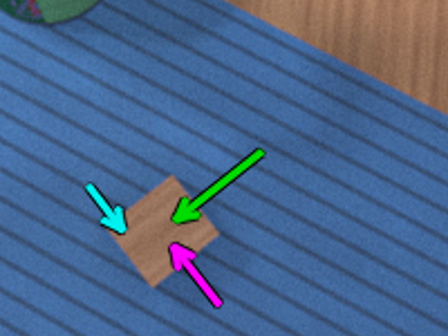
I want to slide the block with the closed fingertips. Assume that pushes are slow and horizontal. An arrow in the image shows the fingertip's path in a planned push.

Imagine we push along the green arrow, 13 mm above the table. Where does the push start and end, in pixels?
From (260, 152) to (177, 218)

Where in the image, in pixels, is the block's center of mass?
(162, 231)

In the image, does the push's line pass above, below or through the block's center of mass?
Through it

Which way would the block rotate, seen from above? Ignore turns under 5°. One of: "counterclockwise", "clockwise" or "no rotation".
no rotation
